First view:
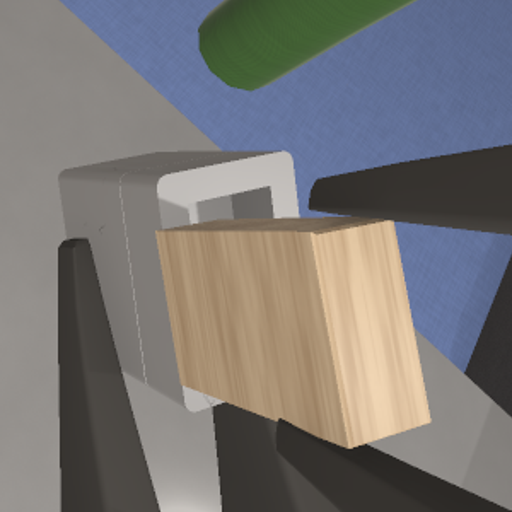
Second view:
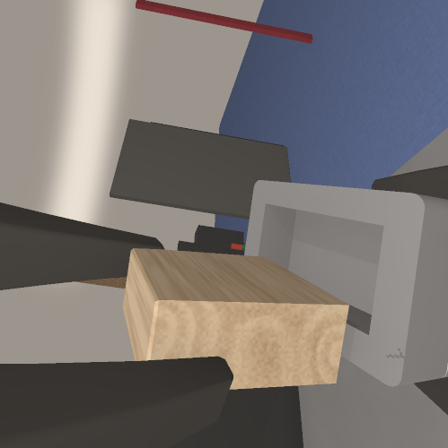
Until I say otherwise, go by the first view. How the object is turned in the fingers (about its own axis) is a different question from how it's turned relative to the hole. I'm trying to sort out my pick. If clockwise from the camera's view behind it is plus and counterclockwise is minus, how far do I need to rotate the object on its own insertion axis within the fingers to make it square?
15.7°

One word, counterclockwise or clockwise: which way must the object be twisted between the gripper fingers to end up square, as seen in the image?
clockwise

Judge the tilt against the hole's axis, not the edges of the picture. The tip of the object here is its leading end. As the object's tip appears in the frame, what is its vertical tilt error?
Tip tilted down

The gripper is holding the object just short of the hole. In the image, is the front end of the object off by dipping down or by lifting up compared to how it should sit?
down

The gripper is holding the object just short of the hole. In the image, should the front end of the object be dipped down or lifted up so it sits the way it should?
up

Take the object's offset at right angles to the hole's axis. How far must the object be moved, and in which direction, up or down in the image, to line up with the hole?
5.1 mm up

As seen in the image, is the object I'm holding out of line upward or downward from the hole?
downward

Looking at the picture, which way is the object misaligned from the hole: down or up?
Down

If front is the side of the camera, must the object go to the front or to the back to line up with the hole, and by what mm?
To the back, 8.4 mm.

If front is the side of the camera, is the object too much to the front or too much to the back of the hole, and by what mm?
Too much to the front, 8.4 mm.

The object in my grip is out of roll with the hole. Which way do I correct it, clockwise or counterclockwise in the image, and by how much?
Counterclockwise, by 2.4°.

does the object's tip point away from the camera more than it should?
yes

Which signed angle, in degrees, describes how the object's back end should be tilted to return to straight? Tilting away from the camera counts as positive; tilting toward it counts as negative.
+3.4°
